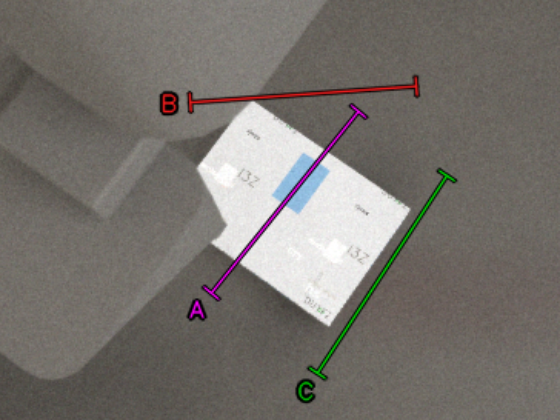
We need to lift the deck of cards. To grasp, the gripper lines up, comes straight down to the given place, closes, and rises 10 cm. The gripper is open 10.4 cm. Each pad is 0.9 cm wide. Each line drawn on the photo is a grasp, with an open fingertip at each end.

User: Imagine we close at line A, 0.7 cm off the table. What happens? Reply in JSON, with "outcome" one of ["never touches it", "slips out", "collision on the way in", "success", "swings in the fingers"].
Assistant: {"outcome": "success"}
